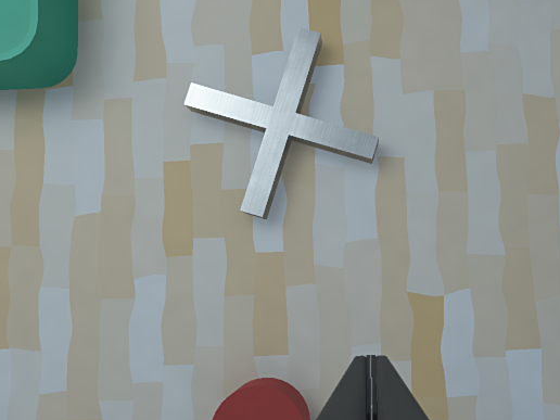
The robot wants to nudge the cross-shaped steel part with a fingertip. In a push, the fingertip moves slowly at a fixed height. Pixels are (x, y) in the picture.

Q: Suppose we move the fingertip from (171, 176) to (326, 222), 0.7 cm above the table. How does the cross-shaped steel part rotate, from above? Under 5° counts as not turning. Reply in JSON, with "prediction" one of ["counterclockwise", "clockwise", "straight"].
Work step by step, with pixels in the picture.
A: In the picture, it goes mostly right.
The center of mass is at (282, 123).
The push's line passes below the center of mass.
Pushing right, below the center of mass, turns it counterclockwise.
Answer: {"prediction": "counterclockwise"}
